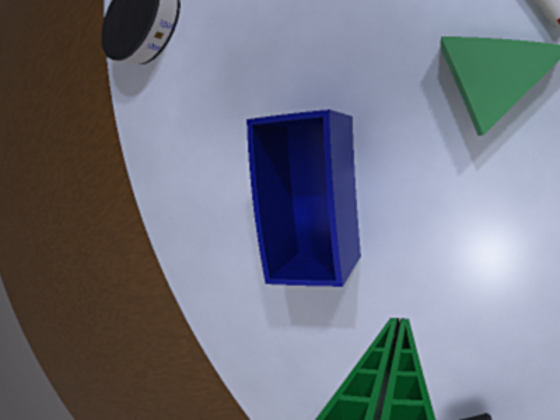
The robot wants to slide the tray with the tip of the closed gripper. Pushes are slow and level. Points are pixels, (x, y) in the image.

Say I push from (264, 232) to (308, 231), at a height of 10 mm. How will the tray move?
It slides, and turns counterclockwise by about 20° (seen from above).

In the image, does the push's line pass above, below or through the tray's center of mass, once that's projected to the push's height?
Below it
